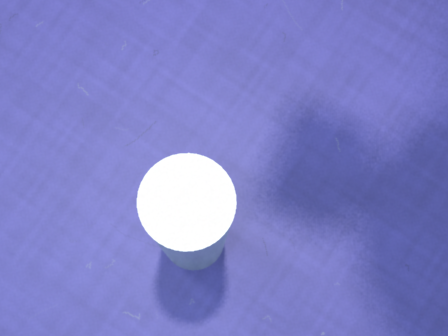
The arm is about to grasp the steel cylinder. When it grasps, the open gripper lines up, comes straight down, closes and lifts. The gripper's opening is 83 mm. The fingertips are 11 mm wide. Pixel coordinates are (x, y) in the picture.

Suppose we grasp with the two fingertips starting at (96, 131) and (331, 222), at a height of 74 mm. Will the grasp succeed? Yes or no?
No
